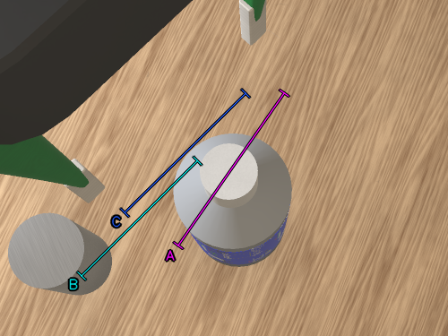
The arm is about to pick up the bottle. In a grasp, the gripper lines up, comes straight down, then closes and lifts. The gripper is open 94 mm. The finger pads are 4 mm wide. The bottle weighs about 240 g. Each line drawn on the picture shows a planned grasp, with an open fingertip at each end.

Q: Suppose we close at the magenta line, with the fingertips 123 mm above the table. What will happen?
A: It's held firmly, and lifts cleanly.
